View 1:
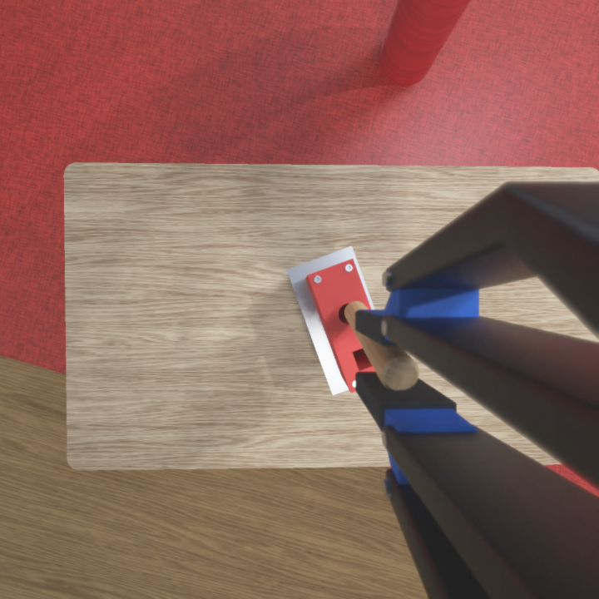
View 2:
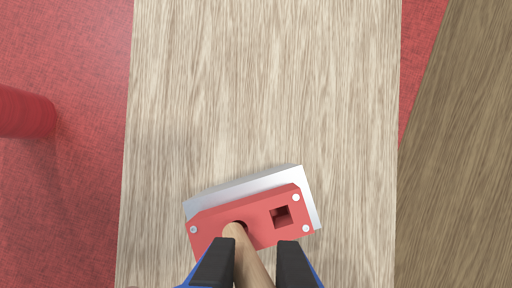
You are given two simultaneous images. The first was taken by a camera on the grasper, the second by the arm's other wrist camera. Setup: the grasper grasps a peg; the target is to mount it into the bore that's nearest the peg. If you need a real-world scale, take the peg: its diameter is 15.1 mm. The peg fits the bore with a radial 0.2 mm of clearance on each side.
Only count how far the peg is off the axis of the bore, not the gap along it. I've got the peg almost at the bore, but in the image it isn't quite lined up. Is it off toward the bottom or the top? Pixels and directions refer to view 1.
top
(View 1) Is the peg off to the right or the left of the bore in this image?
The right
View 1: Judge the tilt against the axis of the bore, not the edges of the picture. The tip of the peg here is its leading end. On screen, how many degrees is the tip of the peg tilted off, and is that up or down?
14°, up
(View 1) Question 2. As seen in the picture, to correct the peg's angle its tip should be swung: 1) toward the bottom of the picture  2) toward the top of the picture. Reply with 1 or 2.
1
